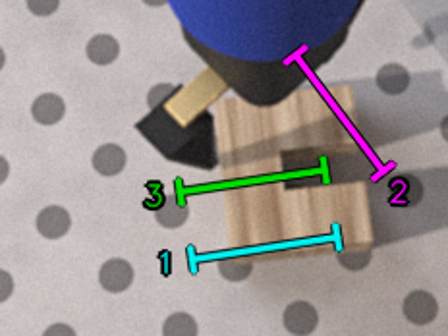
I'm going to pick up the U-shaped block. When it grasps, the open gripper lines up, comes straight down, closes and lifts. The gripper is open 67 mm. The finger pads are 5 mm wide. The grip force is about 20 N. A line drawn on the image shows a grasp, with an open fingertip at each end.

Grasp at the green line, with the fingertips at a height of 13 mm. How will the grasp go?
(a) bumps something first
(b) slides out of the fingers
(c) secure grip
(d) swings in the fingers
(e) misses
c
